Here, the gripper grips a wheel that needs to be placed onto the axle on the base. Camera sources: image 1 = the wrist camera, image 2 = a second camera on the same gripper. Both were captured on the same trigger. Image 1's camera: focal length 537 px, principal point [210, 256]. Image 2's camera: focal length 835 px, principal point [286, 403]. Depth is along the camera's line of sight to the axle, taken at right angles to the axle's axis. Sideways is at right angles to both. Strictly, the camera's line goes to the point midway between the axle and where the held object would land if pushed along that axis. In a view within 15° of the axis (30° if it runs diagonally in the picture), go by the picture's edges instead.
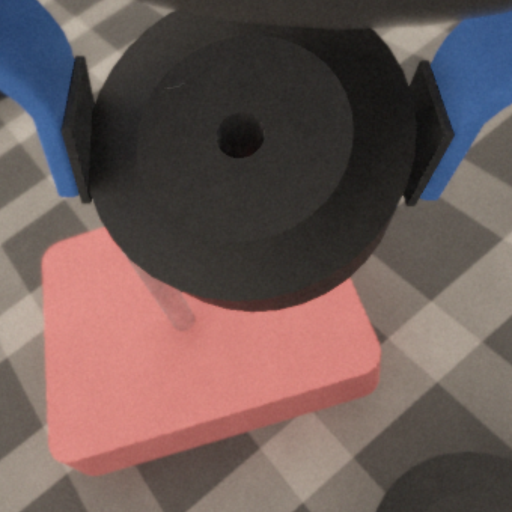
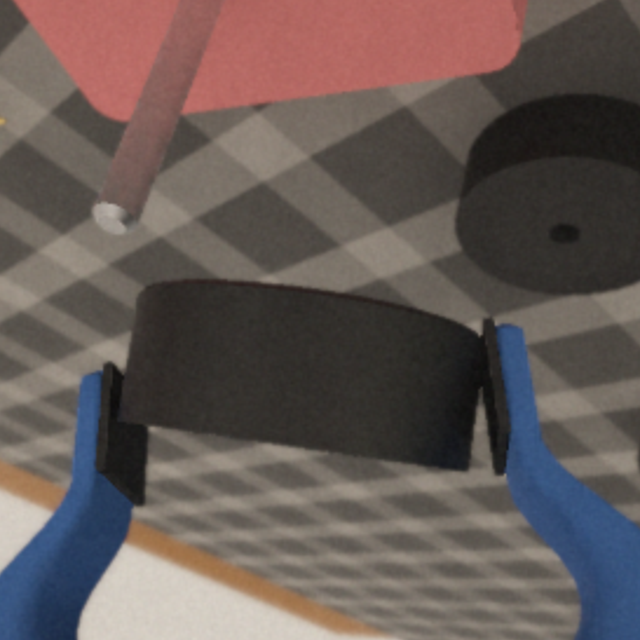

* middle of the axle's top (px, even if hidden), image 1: [111, 207]
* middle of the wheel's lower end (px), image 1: [256, 176]
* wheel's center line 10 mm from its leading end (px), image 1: [248, 155]
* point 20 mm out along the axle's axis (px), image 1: [68, 140]
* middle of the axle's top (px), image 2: [112, 225]
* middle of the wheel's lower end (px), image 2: [311, 320]
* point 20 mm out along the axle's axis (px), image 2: [66, 337]
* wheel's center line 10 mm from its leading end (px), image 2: [301, 389]
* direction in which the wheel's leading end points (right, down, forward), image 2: [0.15, -0.99, 0.05]
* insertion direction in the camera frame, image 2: [0.24, -0.88, 0.40]
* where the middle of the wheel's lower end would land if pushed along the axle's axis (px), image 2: [324, 269]
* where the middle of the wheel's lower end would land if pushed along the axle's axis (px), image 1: [263, 206]
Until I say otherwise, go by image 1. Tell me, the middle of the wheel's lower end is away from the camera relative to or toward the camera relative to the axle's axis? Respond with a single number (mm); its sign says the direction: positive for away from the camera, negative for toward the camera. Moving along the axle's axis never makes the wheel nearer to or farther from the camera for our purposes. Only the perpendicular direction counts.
-17.0
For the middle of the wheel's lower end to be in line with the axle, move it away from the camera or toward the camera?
away
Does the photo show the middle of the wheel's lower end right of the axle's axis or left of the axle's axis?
right
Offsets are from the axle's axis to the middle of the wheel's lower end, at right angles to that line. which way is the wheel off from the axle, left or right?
right
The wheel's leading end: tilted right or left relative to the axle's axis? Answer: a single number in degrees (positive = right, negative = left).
6.8
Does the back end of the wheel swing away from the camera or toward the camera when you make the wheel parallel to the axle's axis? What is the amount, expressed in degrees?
away, 20.6°
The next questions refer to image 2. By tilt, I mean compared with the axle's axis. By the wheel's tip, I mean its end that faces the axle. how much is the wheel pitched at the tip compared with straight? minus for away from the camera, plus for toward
+19.4°
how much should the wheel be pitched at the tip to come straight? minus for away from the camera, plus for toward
-19.4°
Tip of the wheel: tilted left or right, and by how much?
Left by 9.6°
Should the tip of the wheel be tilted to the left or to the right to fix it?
The tip should be tilted to the right.
